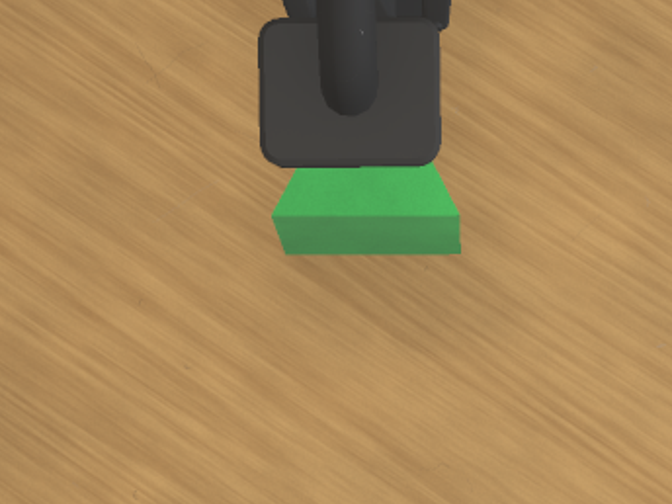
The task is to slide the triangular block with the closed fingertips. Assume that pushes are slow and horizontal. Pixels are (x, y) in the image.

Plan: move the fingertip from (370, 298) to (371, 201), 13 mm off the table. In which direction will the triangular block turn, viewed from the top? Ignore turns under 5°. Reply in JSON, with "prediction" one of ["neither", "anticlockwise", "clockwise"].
{"prediction": "neither"}
